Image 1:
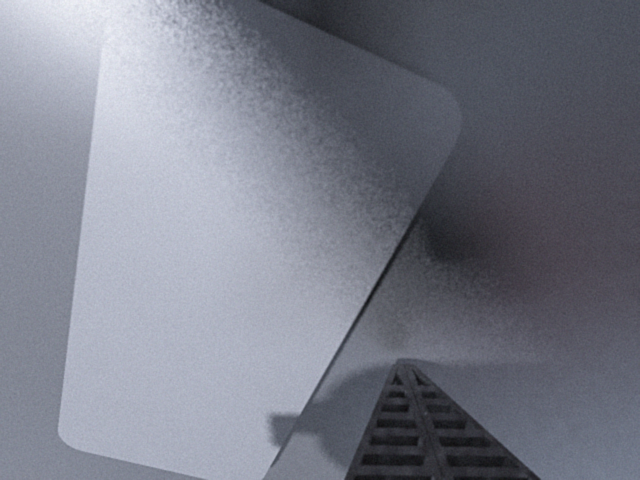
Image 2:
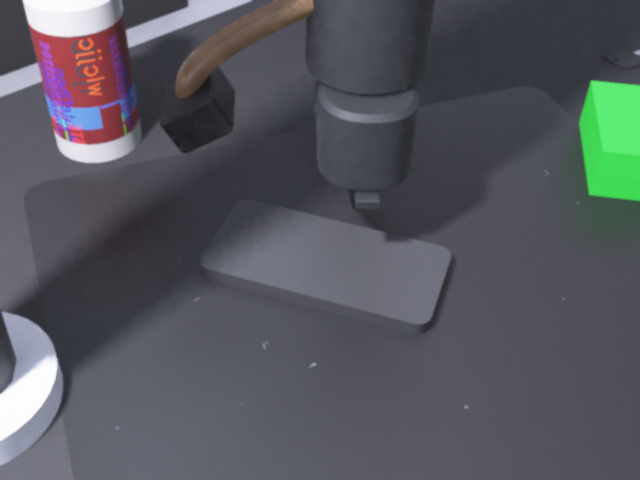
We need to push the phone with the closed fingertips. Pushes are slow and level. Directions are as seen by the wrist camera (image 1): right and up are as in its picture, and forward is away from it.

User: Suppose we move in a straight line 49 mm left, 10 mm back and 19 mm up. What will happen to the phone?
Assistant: It slides along with almost no turn.
